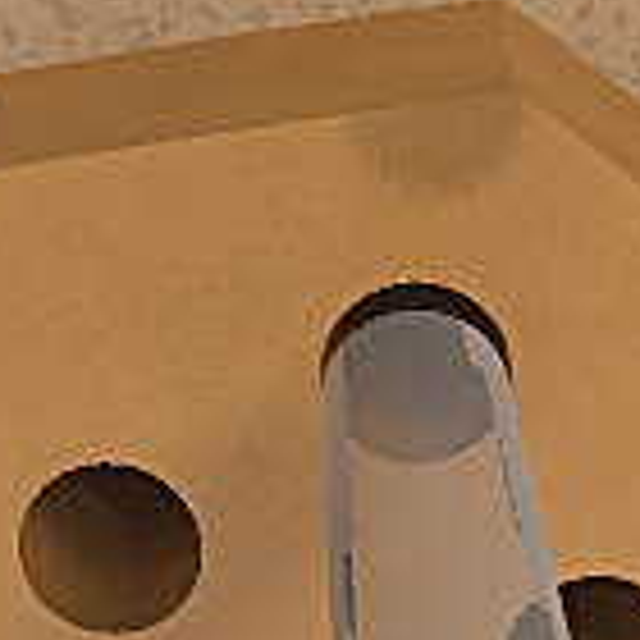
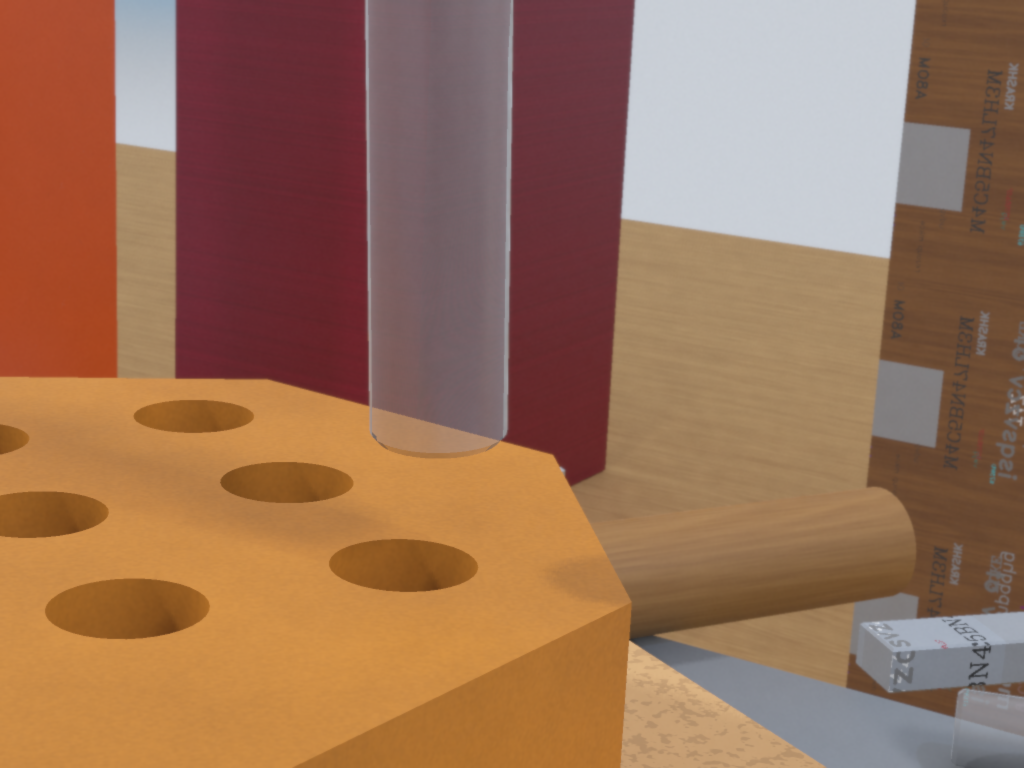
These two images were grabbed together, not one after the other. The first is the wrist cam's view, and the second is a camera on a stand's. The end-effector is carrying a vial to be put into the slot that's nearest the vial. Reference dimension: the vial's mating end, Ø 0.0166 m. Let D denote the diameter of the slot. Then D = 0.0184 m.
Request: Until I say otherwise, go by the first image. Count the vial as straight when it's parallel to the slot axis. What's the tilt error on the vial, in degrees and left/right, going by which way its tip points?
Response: 3° left
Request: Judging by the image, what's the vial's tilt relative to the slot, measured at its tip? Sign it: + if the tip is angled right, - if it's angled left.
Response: -3°
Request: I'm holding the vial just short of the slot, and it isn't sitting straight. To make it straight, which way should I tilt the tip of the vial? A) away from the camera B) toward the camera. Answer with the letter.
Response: A
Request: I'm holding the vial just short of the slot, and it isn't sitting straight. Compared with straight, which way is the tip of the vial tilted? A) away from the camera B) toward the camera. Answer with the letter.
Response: B
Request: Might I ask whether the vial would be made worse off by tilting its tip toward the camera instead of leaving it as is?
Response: Yes
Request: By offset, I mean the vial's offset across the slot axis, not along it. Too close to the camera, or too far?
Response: Too close.
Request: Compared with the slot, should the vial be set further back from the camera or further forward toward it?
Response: Further back
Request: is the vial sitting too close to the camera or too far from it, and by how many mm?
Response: too close to the camera, 3.6 mm
